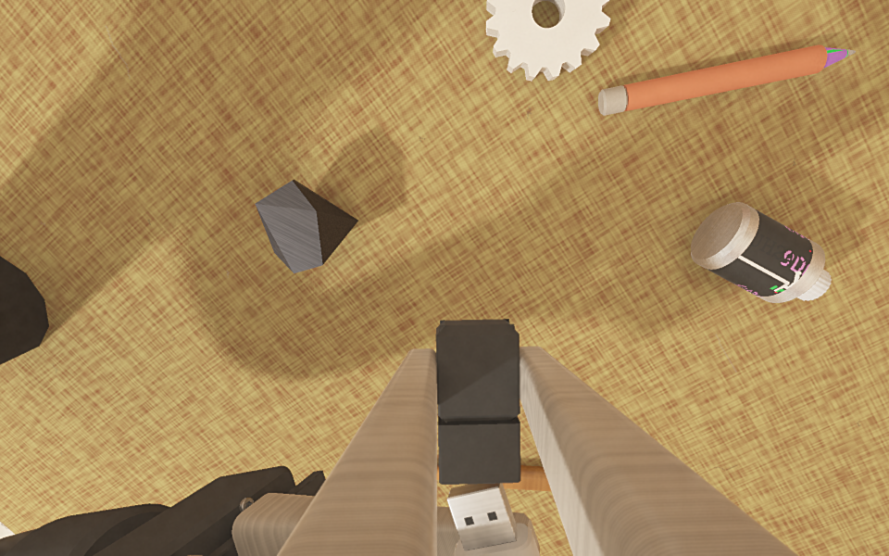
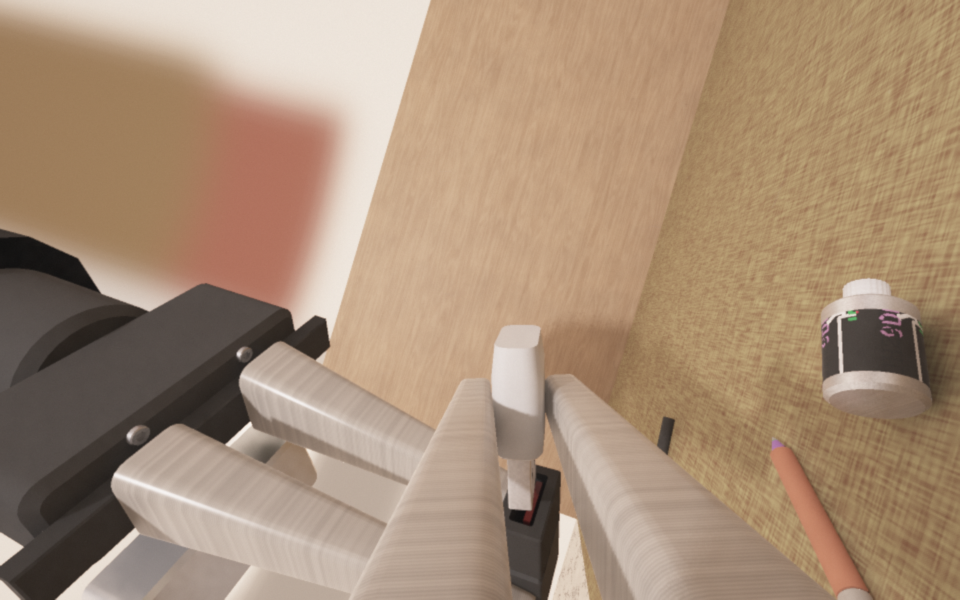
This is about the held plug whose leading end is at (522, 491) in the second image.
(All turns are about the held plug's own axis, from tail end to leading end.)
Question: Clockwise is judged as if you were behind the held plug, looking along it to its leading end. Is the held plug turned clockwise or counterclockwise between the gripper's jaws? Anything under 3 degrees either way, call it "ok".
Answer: Clockwise
